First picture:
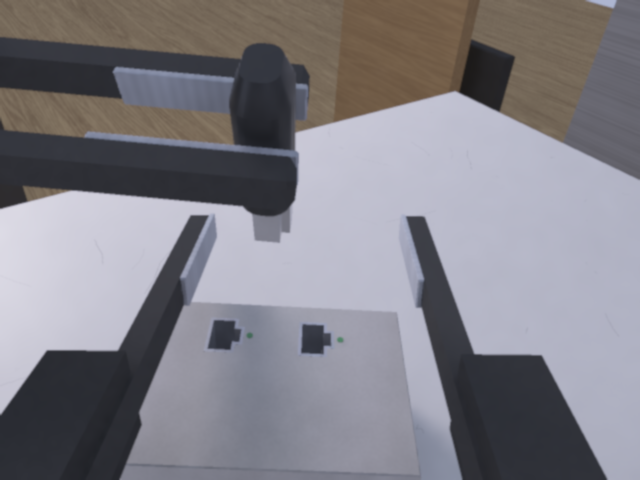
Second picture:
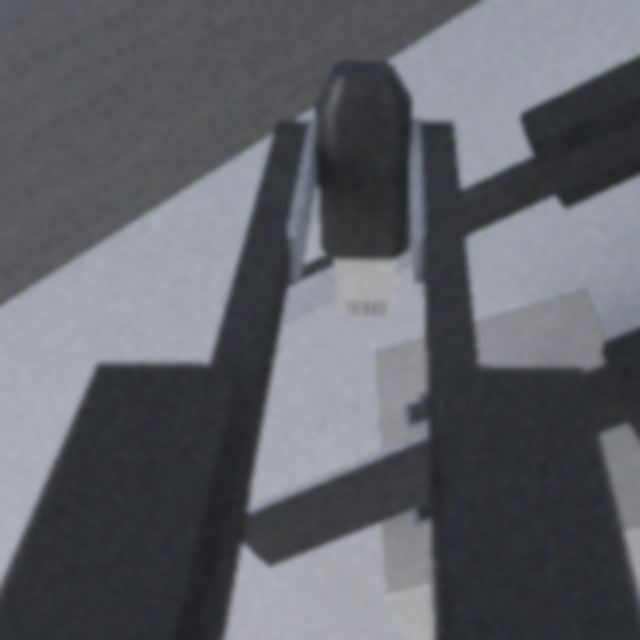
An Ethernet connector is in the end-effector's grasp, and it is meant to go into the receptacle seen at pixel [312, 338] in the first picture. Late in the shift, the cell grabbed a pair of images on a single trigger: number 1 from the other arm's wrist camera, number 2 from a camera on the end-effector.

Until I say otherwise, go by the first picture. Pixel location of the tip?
[270, 223]
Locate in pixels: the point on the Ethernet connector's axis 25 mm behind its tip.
[267, 160]
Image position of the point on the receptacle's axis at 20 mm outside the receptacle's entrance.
[316, 291]
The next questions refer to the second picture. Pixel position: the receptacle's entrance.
[433, 408]
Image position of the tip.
[366, 307]
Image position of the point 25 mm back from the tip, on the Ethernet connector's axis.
[365, 200]
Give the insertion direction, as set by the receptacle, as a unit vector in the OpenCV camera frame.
[0.33, 0.83, 0.45]
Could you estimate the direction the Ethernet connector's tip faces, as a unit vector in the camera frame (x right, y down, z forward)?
[0.00, 0.88, 0.47]
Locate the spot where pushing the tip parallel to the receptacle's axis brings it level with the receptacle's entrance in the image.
[430, 452]
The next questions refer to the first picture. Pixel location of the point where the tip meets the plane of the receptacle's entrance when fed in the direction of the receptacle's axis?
[269, 332]
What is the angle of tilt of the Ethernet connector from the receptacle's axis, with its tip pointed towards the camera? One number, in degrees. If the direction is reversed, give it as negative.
-19.0
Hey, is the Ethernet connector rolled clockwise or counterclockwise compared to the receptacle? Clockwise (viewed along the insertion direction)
Clockwise
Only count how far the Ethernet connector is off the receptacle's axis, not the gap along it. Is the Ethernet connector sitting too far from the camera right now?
Yes
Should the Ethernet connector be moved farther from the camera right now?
No
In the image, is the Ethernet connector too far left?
Yes
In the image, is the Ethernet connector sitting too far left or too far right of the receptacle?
Left
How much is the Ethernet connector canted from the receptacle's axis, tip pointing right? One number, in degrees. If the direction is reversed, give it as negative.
0.9
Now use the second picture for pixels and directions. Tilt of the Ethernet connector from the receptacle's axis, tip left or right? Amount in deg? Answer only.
18.4° left
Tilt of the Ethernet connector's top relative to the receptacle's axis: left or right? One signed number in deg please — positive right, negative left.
18.4
